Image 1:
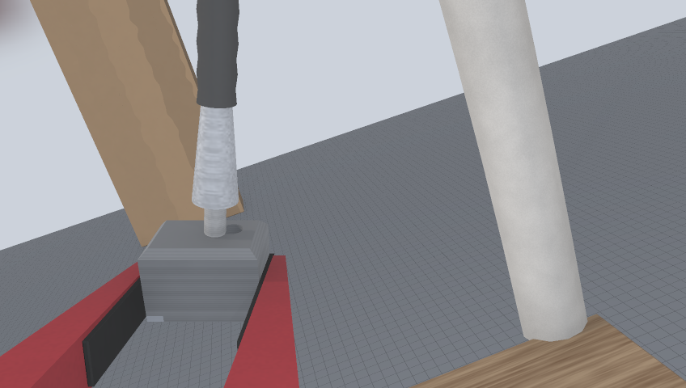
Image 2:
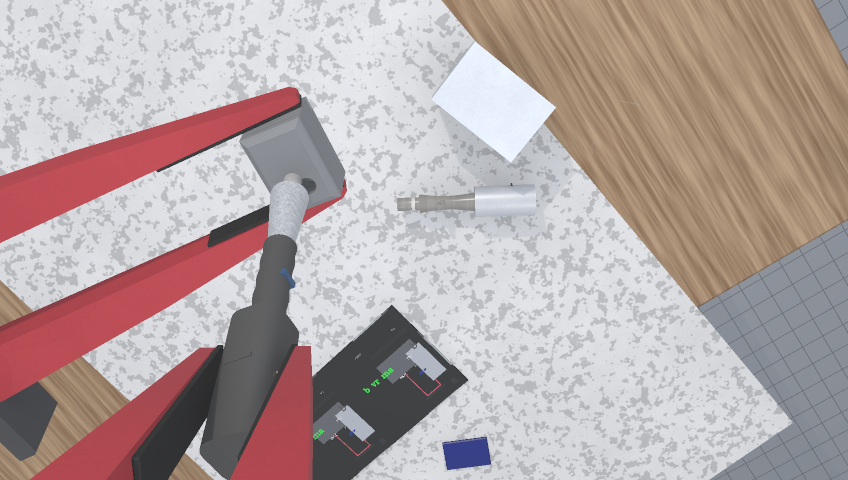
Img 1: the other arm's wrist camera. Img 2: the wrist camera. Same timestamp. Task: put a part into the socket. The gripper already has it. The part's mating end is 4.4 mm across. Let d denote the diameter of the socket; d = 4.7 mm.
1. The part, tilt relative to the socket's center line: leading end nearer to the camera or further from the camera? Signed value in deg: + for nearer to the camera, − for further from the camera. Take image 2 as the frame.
5
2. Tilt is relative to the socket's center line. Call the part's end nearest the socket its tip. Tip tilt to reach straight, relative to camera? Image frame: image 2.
5° away from the camera.
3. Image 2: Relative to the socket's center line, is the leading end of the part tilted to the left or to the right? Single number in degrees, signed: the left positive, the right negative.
3
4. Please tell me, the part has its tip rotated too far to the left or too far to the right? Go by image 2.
Too far to the left.
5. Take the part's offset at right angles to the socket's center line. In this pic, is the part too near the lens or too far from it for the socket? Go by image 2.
Too near
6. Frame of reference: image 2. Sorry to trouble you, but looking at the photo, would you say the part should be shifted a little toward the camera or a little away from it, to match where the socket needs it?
away
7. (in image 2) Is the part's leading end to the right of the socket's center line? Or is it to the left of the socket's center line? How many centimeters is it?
0.38 cm left
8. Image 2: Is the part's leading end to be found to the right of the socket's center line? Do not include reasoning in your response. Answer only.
No
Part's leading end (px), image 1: (214, 232)
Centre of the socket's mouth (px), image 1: (231, 229)
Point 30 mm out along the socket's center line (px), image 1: (219, 86)
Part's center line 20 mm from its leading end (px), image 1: (216, 139)
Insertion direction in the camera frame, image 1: [0.00, 0.92, 0.39]
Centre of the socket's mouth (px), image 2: (307, 186)
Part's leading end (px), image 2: (292, 180)
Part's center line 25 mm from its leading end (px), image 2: (281, 241)
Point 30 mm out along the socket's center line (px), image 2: (290, 250)
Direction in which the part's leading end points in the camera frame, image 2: [-0.05, -0.62, 0.79]
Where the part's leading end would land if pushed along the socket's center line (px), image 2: (293, 179)
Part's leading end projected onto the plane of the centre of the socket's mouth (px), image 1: (215, 234)
